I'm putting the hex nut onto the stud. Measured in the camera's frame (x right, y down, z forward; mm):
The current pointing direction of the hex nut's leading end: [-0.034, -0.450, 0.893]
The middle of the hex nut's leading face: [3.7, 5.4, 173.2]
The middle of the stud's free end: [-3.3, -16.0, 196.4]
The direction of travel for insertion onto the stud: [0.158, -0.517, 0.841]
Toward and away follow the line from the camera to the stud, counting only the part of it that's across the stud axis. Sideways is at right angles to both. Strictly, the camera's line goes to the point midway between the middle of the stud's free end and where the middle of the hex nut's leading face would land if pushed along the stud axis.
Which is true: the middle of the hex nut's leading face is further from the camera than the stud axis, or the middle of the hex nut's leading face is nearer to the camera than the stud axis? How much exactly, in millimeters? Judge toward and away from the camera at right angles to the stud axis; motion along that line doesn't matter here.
3 mm further
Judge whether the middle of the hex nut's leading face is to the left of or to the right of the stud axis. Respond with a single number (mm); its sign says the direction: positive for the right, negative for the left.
13
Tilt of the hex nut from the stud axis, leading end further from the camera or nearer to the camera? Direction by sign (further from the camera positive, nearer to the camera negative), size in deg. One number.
8
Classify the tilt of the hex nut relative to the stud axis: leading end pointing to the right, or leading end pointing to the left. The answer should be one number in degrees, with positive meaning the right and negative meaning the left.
-9
